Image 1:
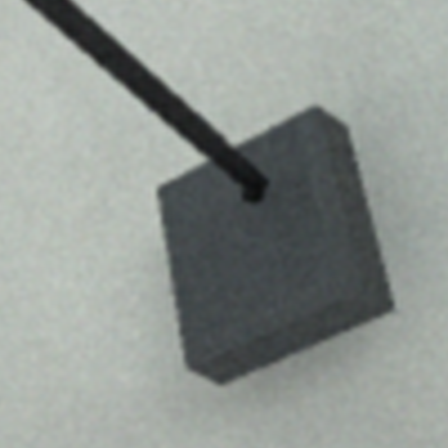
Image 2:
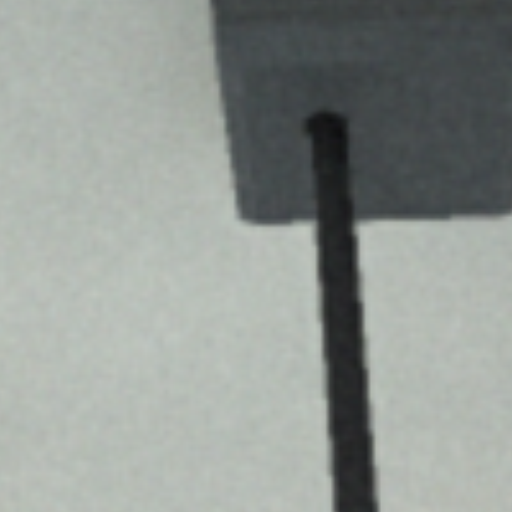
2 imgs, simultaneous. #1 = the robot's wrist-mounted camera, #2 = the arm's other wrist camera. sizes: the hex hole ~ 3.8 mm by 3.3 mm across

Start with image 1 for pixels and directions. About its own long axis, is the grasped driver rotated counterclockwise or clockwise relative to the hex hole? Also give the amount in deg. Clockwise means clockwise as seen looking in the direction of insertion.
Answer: Unclear from this view: probably between 8 degrees clockwise and 29 degrees counterclockwise. A closer look or another angle would help.

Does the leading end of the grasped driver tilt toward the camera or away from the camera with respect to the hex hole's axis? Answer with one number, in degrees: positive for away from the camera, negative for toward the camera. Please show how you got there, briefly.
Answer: If it were straight, the grasped driver would be seen about 43° from end-on
It's seen about 36° from end-on
Its rear end leans 43 - 36 = 7° toward the camera, so its leading end points away from the camera
Answer: 7

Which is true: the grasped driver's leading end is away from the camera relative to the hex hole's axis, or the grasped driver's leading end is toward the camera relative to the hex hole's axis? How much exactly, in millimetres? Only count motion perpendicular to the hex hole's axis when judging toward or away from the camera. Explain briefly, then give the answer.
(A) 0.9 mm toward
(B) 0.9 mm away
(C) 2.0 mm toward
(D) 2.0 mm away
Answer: Image 1: leading end at [256, 184], hex hole at [254, 189]
Image 2: leading end at [328, 129], hex hole at [326, 125]
Let g be the gap along the axis, d the offset away from image 1's camera, and s the offset downward in image 1
s ≈ -0.7 mm
In image 1 it looks 0.2 mm out along the axis: 0.68 g + 0.74 d = 0.2
In image 2 it looks 0.2 mm across the axis (right is positive): -0.76 d + 0.65 s = 0.2
Solving: g = 1.2 mm, d = -0.9 mm
Answer: A

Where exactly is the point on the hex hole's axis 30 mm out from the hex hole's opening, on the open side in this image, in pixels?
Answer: [81, 84]

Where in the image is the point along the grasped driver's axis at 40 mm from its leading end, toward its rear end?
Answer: [70, 20]

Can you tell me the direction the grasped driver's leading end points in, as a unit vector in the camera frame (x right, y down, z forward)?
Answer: [0.60, 0.48, 0.64]

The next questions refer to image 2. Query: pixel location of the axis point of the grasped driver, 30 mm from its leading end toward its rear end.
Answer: [351, 444]

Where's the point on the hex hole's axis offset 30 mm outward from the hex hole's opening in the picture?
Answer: [336, 475]

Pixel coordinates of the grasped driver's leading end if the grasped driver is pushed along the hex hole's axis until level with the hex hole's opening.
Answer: [328, 117]

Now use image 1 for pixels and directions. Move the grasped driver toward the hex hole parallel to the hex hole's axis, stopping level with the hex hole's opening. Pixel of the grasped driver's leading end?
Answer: [262, 187]
